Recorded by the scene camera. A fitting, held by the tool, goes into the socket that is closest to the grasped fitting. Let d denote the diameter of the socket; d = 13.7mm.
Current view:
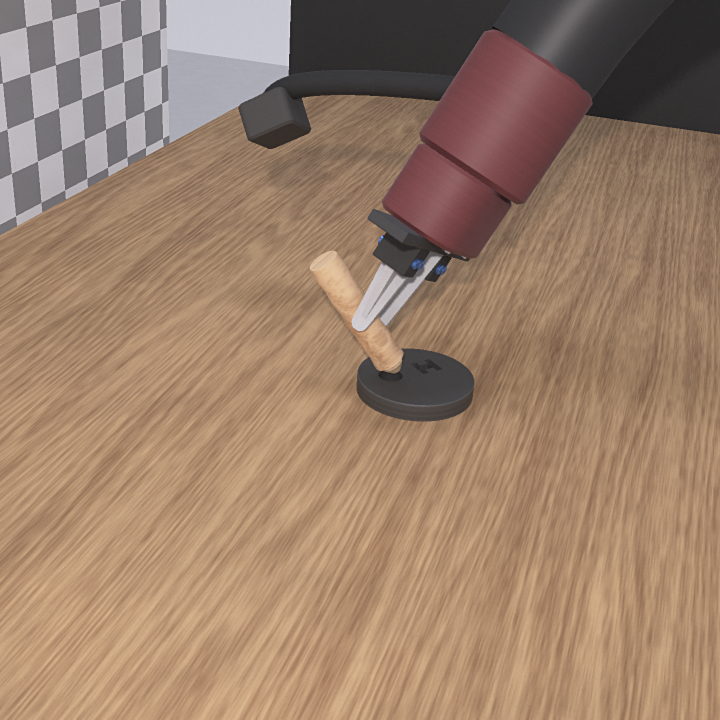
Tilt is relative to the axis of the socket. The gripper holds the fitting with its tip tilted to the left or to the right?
The tip is tilted to the right.
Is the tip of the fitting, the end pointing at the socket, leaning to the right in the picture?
Yes
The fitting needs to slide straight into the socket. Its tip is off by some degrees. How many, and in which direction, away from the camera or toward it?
8.3 degrees, away from the camera.
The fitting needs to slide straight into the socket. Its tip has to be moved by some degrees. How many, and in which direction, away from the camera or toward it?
8.3 degrees, toward the camera.
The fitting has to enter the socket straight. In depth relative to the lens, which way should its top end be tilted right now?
Away from the lens
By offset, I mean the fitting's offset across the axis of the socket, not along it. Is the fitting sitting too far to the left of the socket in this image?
No
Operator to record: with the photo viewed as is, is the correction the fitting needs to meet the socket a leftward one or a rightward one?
Leftward
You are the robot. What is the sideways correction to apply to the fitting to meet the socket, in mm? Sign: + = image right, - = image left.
-2.7 mm
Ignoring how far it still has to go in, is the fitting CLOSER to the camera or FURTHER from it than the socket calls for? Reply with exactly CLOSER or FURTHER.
FURTHER
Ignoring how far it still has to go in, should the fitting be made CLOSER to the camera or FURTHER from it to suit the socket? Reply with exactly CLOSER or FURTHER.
CLOSER
